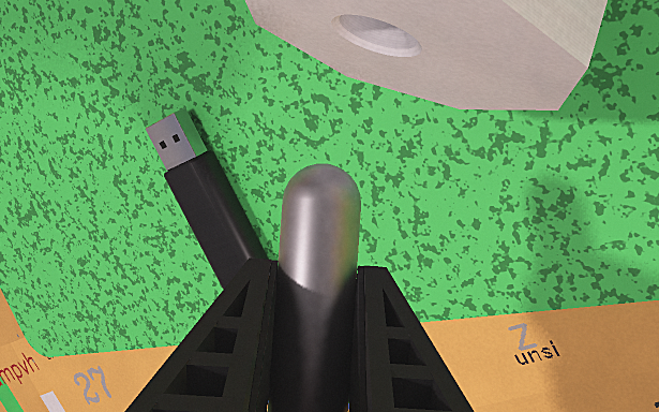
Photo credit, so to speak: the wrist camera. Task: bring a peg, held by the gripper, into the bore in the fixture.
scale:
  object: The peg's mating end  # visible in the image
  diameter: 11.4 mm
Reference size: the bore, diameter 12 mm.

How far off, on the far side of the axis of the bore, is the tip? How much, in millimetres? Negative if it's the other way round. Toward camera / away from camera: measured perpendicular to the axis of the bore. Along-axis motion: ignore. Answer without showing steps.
2.3
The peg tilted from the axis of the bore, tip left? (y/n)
Yes
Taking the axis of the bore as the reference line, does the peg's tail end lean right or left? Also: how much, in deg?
14.2° right
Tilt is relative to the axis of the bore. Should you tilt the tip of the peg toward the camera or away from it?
away
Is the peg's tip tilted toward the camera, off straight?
Yes.
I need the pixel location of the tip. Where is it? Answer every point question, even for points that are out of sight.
(324, 164)
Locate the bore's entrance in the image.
(376, 36)
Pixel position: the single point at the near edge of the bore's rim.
(381, 23)
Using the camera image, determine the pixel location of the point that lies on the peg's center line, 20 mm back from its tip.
(315, 303)
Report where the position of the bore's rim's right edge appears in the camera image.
(415, 49)
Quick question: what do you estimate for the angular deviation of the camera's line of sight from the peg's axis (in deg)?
83.7
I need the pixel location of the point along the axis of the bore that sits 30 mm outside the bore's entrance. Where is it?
(312, 233)
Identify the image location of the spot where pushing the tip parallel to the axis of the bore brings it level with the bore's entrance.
(365, 38)
